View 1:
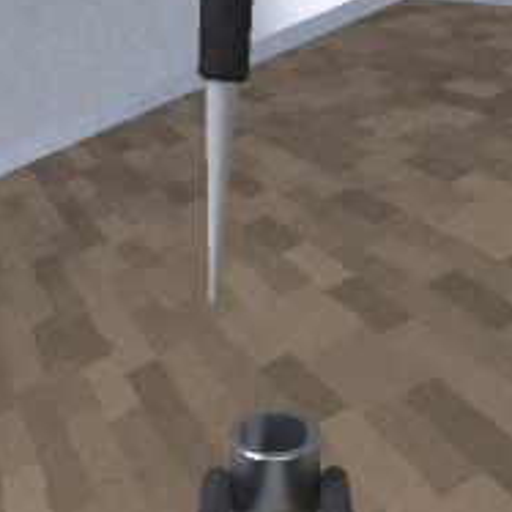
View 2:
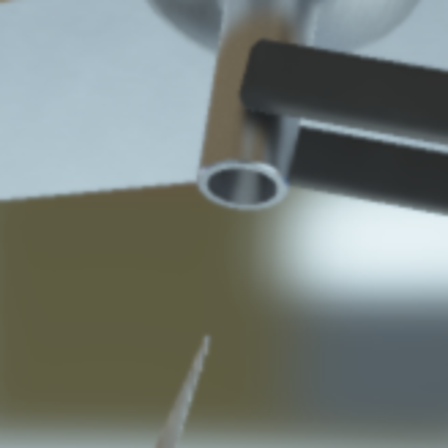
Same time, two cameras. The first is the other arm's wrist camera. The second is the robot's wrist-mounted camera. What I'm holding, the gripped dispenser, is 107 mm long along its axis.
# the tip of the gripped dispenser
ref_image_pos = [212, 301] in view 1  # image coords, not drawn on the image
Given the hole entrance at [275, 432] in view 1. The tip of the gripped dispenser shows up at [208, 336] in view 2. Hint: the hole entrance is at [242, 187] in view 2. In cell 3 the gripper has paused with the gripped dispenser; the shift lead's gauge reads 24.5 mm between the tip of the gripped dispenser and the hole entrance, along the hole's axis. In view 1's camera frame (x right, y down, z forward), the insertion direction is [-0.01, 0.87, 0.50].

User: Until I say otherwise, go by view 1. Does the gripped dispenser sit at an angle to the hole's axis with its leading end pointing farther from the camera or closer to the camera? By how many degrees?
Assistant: Closer, 11°

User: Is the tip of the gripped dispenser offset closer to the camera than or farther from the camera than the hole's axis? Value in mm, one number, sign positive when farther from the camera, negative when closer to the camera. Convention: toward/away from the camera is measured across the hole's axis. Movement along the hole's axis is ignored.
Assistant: 2.7
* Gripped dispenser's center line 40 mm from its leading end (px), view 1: [224, 44]
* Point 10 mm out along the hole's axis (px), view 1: [275, 383]
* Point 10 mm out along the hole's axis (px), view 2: [233, 241]
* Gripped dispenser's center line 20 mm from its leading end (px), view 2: [171, 432]
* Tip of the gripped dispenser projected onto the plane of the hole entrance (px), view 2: [228, 213]
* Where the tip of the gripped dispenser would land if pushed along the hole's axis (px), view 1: [218, 426]

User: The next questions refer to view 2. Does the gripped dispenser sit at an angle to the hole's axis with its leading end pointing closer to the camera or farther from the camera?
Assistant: Farther
